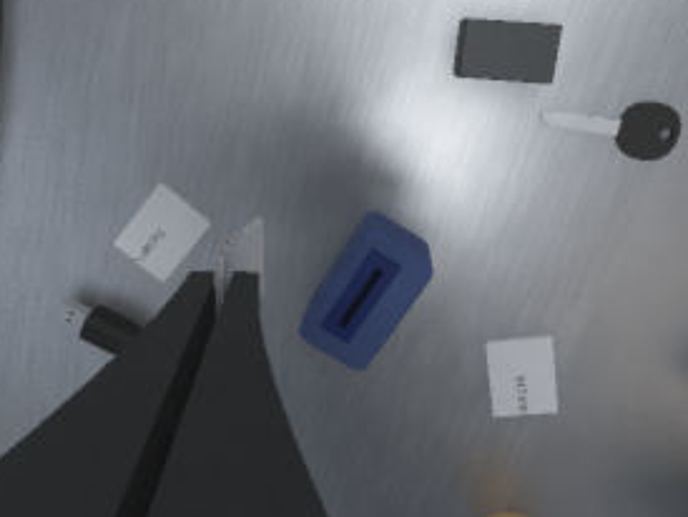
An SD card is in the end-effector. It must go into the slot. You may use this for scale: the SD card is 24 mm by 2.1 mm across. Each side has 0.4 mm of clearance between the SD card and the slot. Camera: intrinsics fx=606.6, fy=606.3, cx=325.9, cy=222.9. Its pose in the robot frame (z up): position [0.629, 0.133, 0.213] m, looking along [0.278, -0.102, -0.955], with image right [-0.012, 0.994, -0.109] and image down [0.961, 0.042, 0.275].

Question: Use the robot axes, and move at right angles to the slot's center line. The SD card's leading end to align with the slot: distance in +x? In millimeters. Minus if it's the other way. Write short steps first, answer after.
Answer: Move right ≈ 33.7 mm, along [0.31, 0.95, 0.00]
Move away from the camera ≈ 10.0 mm, along [0.95, -0.31, 0.00]
x: 33.7 × 0.31 + 10.0 × 0.95 = 19.9 mm
=> 19.9
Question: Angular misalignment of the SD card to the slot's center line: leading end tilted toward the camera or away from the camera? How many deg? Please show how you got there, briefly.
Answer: Leading end at [260, 256]
30 mm back along its center line: [221, 296]
If it were straight, that would be at [234, 295]
The difference has a component of 5.0 px away from the camera
At about 3.63 px/mm, that's 5.0 / 3.63 = 1.4 mm
Its tail end leans asin(1.4 / 30) = 3° that way, so its leading end points toward the camera
=> Toward, 3°
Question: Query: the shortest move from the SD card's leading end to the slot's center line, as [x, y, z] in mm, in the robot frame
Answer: [20.0, 28.9, 0.0]
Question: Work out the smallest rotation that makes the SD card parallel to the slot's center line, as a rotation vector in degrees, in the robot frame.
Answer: [-7, -1, 0]
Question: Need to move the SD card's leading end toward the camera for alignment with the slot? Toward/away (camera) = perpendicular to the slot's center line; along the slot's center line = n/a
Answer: No
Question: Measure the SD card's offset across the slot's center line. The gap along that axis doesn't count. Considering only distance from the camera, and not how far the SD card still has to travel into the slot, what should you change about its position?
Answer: Move it farther from the camera
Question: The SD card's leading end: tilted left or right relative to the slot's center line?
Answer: Right
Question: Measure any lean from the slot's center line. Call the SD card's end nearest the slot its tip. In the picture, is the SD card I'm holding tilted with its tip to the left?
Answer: No
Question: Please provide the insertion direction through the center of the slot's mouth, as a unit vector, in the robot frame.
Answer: [0.00, 0.00, -1.00]
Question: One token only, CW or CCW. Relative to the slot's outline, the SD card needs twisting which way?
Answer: CW
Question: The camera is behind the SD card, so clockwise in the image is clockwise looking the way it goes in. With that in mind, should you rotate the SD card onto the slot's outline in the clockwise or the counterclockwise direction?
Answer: Rotate it in the clockwise direction.
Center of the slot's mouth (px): [359, 299]
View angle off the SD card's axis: 27°
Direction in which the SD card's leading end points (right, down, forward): [0.22, -0.28, 0.93]
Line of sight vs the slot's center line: 23°
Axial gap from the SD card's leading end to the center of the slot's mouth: 19.0 mm
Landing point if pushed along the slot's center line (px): [273, 237]
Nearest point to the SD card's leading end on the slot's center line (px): [356, 323]
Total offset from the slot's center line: 35.1 mm
